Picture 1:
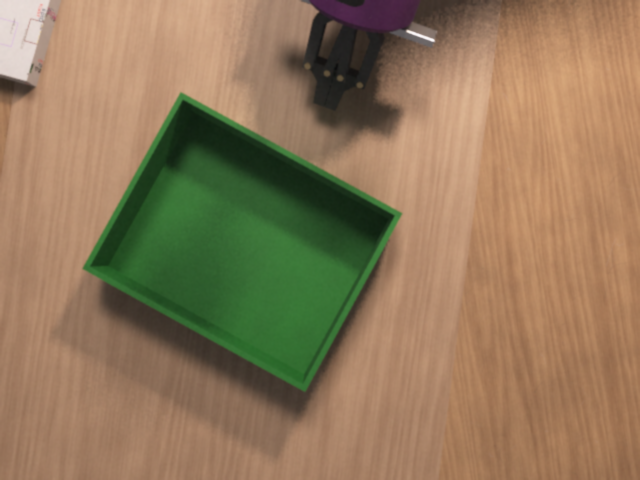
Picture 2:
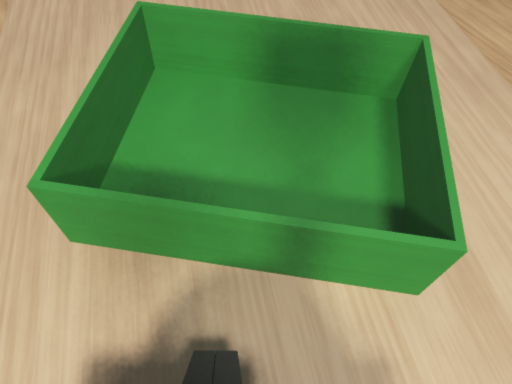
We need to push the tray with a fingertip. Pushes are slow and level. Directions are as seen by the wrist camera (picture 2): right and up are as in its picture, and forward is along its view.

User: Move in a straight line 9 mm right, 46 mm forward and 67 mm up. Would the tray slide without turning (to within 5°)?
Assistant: Yes.

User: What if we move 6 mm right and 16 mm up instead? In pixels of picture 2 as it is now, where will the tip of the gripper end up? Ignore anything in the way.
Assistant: (230, 324)
